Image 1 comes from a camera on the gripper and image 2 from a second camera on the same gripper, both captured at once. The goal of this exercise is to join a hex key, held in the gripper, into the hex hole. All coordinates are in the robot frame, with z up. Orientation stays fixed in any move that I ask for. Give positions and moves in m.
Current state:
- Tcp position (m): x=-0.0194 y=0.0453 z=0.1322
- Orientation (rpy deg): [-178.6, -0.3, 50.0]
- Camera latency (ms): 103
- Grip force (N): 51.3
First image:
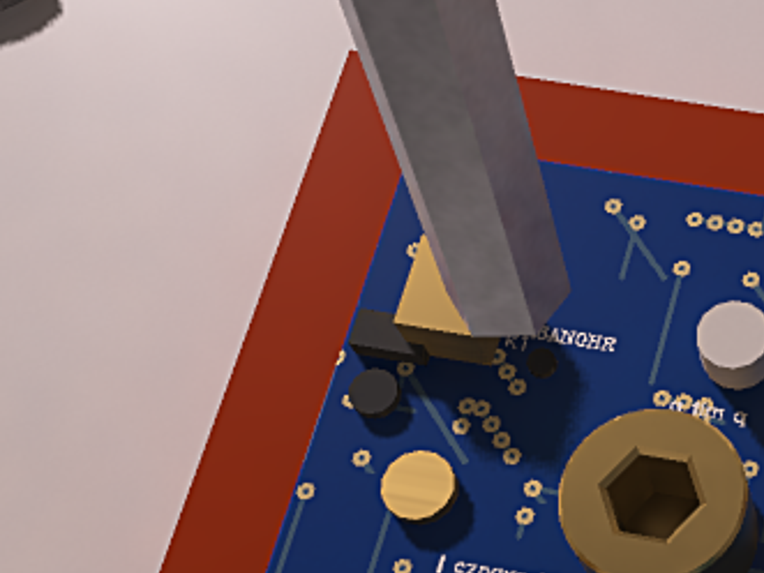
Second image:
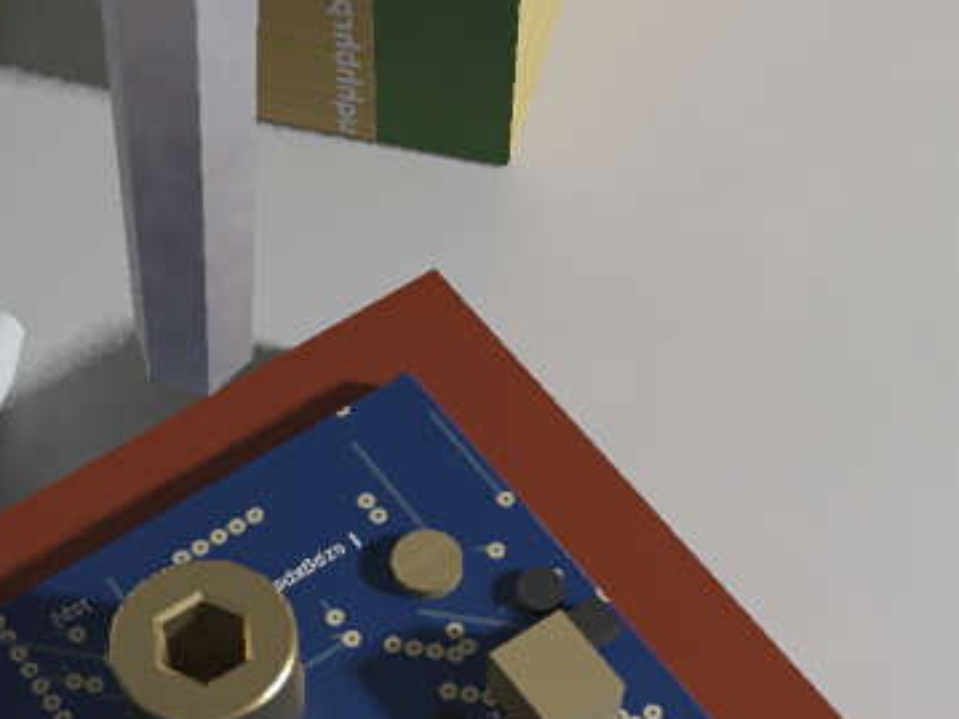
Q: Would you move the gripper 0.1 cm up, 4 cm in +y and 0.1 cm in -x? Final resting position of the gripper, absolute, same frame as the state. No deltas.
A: x=-0.0204 y=0.0853 z=0.1332
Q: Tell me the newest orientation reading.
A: [-178.6, -0.3, 50.0]
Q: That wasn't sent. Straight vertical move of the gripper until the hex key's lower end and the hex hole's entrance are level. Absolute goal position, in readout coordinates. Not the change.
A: x=-0.0194 y=0.0453 z=0.0930
